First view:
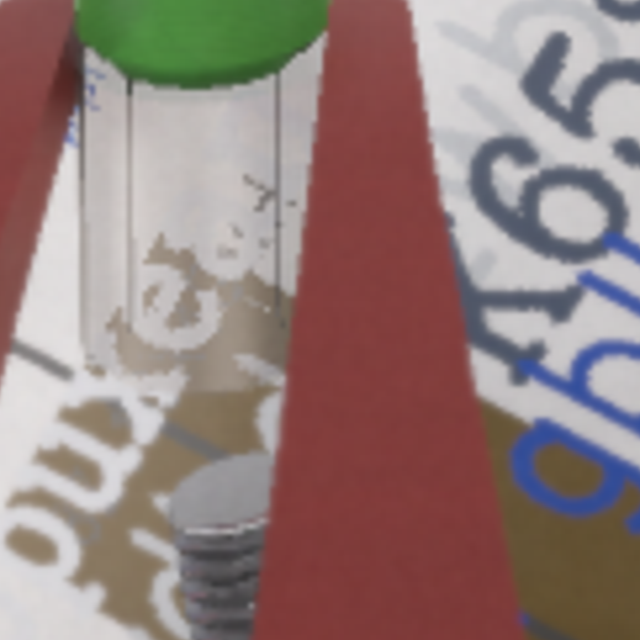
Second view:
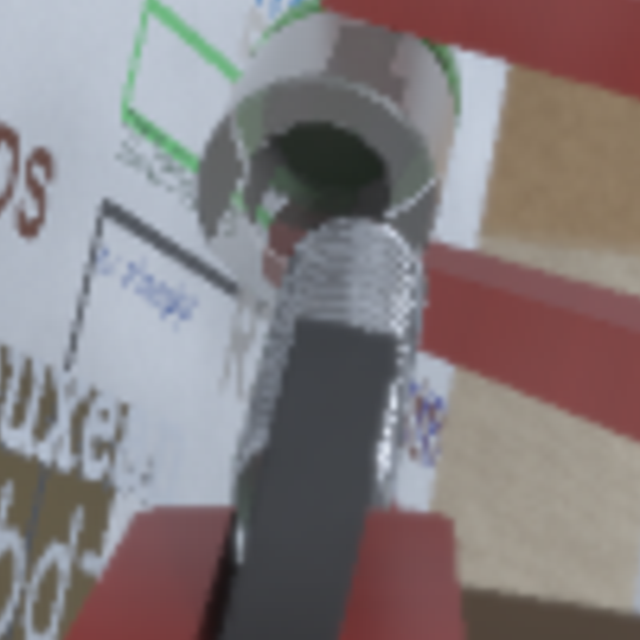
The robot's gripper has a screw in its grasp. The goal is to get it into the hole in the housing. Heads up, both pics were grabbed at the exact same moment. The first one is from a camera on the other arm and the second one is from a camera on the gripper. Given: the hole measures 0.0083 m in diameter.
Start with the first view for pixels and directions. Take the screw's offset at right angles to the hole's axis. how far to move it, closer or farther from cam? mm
farther, 3.6 mm
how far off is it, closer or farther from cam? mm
closer, 3.6 mm
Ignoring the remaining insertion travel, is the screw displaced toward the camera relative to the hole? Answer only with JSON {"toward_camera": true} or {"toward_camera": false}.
{"toward_camera": true}
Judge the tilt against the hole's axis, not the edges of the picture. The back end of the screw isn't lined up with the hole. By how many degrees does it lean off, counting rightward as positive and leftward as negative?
+10°
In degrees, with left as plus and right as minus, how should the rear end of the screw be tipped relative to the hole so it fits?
+10°
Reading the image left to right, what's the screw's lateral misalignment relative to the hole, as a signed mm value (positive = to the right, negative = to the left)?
+1.5 mm
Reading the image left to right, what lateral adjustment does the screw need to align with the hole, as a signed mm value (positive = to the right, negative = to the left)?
-1.5 mm
